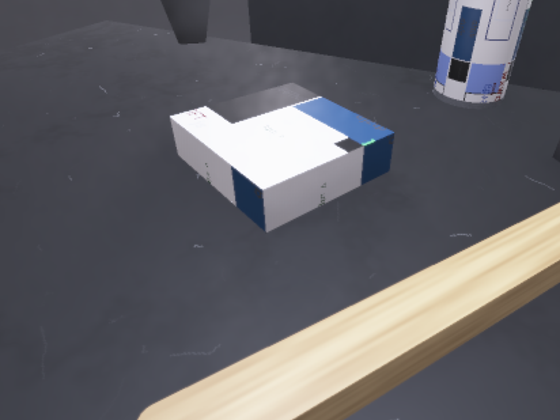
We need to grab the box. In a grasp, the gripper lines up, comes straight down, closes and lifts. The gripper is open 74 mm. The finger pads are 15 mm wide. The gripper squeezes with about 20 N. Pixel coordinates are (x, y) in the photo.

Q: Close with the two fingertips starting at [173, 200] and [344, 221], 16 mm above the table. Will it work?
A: No.
